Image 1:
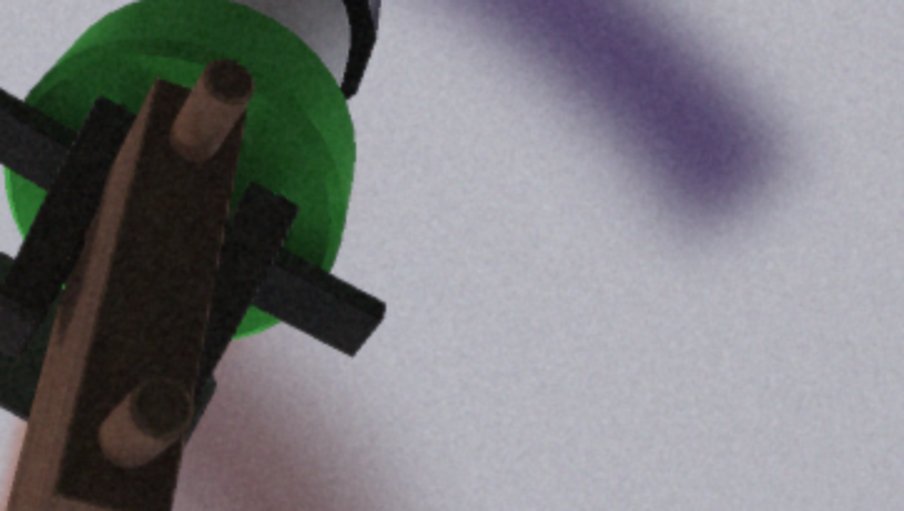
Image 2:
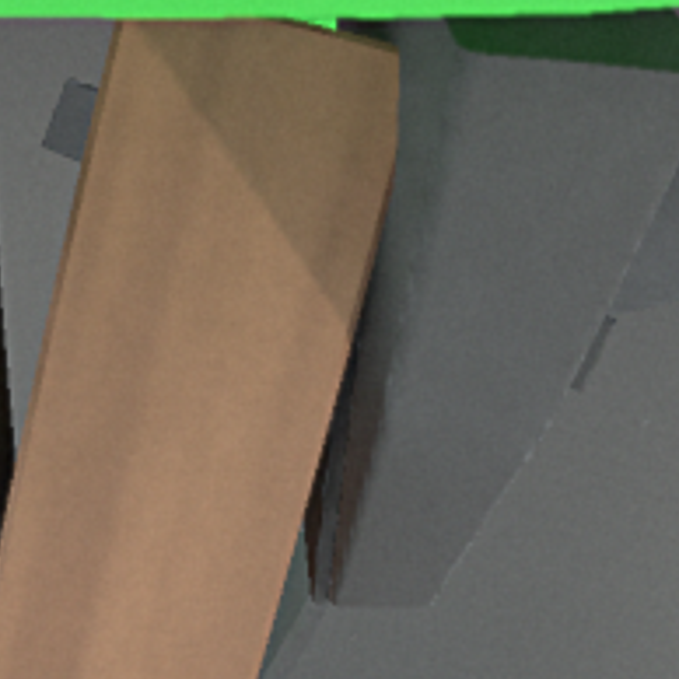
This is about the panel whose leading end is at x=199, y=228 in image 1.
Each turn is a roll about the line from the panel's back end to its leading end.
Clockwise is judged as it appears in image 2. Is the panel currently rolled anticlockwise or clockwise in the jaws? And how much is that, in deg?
Clockwise, 13°

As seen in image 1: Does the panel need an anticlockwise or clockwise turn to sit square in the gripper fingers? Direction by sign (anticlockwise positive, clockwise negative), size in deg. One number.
-13

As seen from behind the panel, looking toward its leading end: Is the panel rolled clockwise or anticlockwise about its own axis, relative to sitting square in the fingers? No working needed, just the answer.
Clockwise
